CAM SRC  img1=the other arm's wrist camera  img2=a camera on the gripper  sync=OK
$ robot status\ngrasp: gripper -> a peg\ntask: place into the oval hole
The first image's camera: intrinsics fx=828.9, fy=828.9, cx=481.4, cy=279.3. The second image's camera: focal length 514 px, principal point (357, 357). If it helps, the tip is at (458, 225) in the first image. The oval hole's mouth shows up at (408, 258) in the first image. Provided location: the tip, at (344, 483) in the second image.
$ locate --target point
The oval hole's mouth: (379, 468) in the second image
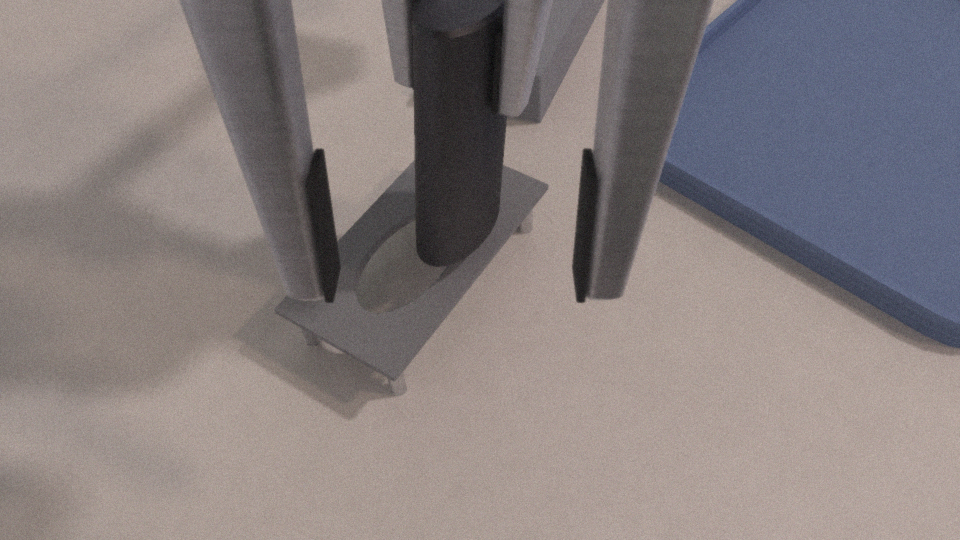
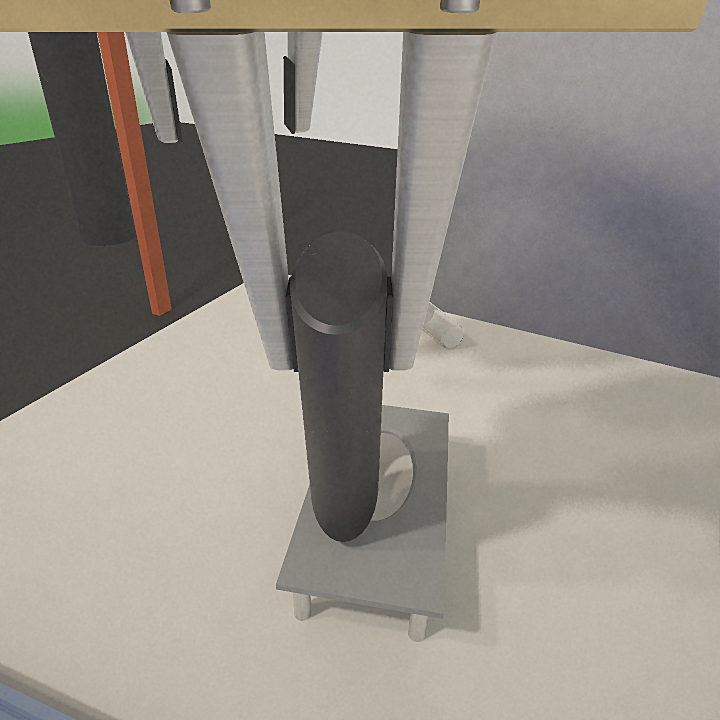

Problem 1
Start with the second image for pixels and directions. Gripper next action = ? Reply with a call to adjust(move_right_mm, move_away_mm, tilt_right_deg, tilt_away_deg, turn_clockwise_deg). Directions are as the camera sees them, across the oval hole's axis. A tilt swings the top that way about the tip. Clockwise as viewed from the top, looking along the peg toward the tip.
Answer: adjust(10.9, 13.9, 2, 9, 10)
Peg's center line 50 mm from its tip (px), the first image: (463, 85)
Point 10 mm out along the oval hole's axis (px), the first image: (404, 238)
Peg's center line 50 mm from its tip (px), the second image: (341, 362)
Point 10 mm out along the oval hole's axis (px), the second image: (380, 446)
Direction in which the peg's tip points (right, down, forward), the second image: [0.00, 0.76, 0.65]
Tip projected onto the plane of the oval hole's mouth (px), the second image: (344, 497)
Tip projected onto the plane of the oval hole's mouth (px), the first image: (460, 237)
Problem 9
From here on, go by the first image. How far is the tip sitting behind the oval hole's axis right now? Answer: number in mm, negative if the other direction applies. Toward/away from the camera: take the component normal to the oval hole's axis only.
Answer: +5.2
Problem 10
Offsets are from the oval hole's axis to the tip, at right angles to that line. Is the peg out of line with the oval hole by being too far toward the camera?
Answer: No
